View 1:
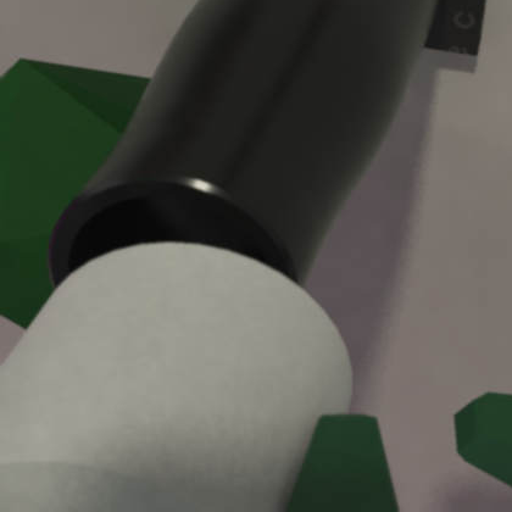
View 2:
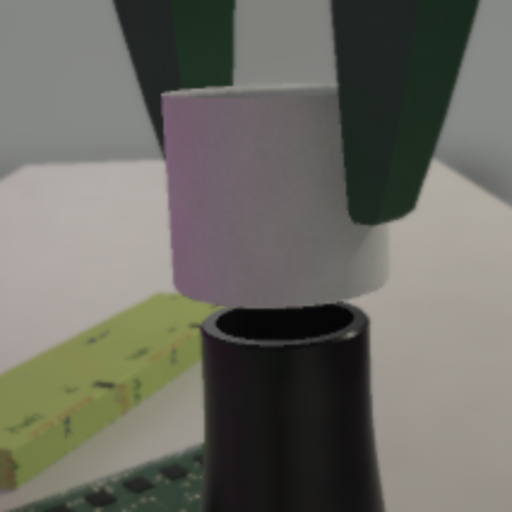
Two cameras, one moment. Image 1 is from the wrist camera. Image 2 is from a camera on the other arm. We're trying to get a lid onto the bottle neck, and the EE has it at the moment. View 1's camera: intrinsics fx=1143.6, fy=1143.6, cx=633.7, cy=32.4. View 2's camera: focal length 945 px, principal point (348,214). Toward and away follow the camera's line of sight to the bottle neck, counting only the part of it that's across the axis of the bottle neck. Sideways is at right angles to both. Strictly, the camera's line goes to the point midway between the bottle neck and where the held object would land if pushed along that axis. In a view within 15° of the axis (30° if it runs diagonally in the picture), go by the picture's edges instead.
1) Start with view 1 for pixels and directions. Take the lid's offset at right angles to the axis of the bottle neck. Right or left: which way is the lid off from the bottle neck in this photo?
It's off to the right.

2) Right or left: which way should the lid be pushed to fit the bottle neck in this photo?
It should be pushed to the left.

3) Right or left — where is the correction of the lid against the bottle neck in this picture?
Left

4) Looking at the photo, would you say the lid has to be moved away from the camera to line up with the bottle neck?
No

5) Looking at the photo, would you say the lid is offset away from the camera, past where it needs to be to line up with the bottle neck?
Yes
